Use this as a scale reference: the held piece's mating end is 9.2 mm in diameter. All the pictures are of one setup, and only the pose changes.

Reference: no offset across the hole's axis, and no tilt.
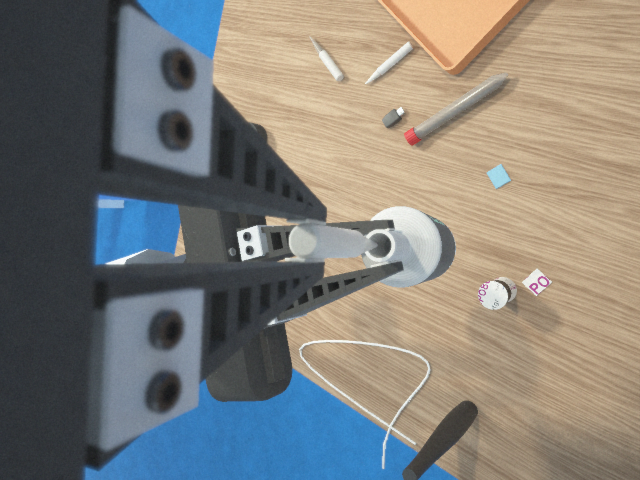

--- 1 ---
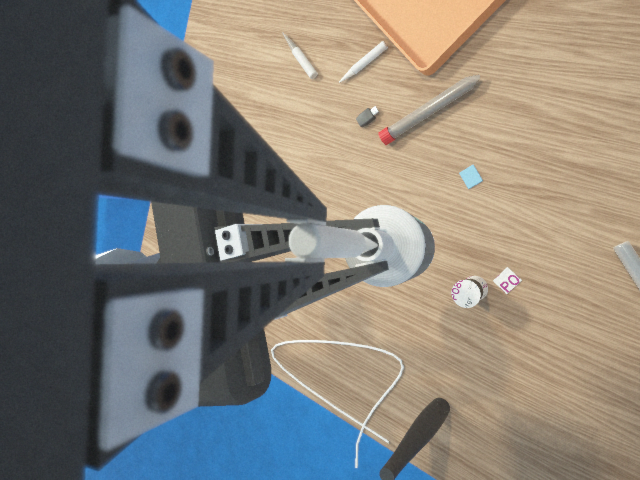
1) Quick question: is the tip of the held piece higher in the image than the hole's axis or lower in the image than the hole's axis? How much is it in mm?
Lower, 0.3 mm

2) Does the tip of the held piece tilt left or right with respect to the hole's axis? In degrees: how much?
Right, 4 degrees

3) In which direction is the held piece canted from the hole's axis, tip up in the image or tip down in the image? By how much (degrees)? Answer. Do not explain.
0 degrees
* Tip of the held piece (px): (375, 245)

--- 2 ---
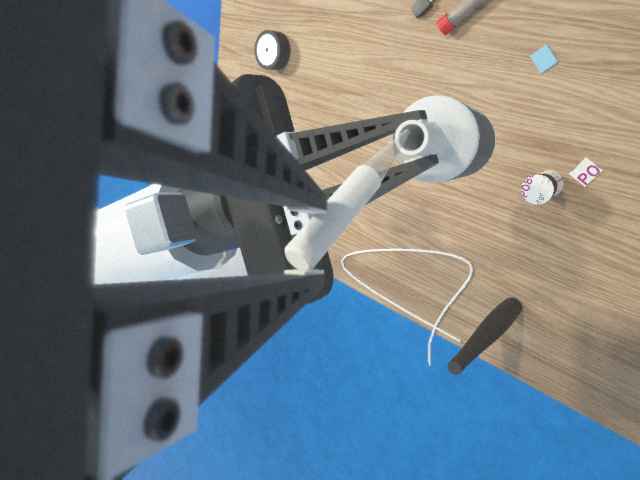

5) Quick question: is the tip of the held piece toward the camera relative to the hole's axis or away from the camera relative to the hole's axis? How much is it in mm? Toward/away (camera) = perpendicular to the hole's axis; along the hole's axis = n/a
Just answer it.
Toward, 4.2 mm

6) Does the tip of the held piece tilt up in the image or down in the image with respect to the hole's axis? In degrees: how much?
Up, 34 degrees

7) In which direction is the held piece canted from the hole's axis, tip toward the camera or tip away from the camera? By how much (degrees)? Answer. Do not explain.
Toward, 7 degrees
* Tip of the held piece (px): (407, 131)
